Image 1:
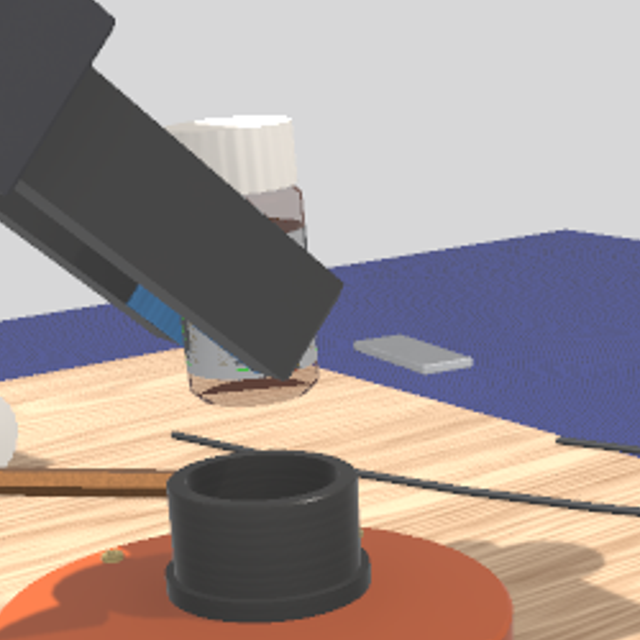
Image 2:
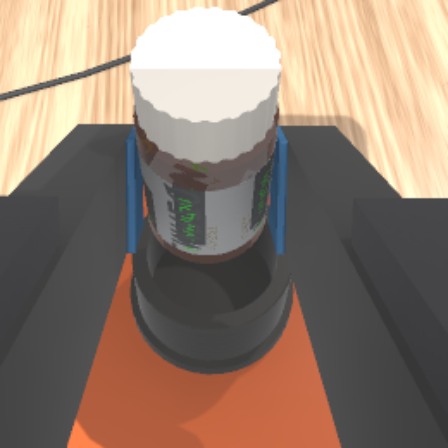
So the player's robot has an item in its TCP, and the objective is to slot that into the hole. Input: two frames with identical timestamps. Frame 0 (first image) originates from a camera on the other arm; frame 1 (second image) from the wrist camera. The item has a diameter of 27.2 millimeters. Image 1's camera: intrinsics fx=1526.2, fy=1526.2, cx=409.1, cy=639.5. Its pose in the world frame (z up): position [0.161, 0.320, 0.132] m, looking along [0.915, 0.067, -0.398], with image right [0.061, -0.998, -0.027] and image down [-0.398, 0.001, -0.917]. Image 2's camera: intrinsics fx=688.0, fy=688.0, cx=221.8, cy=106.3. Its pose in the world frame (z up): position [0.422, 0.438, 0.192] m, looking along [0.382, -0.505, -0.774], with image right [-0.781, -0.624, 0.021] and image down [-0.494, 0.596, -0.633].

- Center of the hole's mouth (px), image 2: [212, 251]
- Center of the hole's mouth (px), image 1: [262, 476]

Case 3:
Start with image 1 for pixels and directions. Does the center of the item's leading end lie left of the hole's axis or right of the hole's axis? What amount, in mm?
Left, 0.2 mm

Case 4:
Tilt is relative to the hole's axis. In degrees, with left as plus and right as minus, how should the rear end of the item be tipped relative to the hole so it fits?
-2°

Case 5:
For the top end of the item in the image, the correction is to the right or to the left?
right
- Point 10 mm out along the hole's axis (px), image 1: [259, 430]
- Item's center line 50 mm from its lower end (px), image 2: [205, 75]
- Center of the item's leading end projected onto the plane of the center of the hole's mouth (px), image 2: [207, 249]
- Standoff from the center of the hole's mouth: 18.0 mm
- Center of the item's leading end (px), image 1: [255, 391]
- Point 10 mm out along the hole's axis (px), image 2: [213, 231]

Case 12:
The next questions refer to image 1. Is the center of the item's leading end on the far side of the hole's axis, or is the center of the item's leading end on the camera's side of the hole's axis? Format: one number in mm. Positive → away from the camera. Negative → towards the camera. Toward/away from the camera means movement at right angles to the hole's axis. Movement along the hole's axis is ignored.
+1.6
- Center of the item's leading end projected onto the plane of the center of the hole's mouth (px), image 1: [261, 474]
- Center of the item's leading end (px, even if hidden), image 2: [207, 212]

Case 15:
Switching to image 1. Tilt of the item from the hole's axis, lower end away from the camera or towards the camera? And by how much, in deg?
Away, 1°
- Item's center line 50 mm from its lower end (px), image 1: [228, 143]
